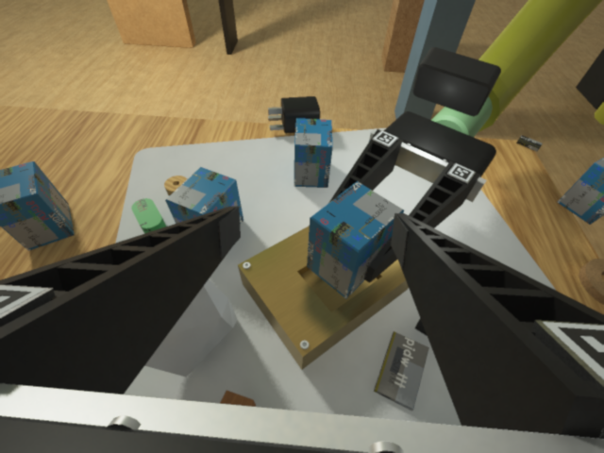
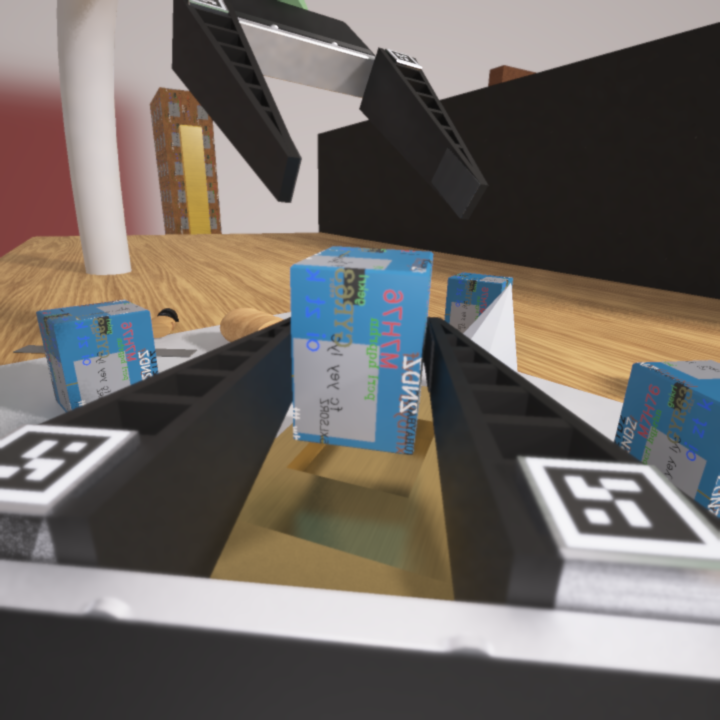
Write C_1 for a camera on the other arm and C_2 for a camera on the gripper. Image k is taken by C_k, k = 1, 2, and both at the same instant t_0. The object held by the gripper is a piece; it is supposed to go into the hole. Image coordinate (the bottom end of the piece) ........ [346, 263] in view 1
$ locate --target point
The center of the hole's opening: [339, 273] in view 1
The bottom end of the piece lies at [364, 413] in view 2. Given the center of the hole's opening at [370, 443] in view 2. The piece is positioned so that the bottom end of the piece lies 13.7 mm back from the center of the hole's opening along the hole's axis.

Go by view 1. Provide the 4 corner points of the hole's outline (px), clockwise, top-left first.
[297, 271], [347, 240], [382, 276], [331, 312]
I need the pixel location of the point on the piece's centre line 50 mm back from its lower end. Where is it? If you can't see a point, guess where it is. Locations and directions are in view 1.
[356, 220]
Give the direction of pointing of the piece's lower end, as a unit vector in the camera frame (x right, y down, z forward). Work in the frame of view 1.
[-0.03, 0.63, 0.78]
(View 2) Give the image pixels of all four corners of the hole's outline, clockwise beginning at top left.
[344, 405], [439, 422], [408, 497], [285, 467]
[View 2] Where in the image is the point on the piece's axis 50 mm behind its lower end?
[370, 278]
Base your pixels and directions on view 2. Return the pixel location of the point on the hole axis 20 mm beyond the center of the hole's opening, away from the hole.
[371, 395]
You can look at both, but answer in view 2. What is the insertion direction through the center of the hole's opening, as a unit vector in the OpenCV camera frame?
[-0.02, 0.94, 0.33]
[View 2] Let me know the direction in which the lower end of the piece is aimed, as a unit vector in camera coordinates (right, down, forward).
[-0.03, 0.94, 0.34]
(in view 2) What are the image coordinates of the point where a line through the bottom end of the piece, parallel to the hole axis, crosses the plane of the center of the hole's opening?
[363, 446]
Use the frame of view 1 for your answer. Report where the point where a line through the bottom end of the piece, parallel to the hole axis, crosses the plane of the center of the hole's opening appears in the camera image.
[344, 273]
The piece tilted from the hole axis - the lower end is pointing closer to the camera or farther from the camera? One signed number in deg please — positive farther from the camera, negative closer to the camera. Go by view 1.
-1
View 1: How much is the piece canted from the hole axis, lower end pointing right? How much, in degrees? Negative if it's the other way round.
0
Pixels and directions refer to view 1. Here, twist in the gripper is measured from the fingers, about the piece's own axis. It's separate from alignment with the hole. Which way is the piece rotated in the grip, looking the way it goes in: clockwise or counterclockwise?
clockwise
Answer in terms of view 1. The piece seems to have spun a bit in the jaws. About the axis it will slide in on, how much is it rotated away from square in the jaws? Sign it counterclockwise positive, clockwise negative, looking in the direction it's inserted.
-5°
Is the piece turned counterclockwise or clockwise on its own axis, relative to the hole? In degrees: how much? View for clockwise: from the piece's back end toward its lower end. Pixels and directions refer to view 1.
counterclockwise, 10 degrees
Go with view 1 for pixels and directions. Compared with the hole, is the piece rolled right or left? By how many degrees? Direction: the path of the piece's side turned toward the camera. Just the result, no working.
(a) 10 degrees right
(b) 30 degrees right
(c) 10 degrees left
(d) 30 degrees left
a
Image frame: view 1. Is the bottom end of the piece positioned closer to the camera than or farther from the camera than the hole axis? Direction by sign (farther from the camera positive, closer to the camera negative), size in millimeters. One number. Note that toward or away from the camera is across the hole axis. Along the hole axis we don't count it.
2
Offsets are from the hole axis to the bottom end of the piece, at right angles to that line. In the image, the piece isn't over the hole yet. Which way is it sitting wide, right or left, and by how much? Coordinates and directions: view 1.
Right, 3 mm
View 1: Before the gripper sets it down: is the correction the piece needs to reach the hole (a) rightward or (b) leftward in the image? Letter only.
b
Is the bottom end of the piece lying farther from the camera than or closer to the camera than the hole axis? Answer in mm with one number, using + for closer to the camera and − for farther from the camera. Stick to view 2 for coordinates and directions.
3
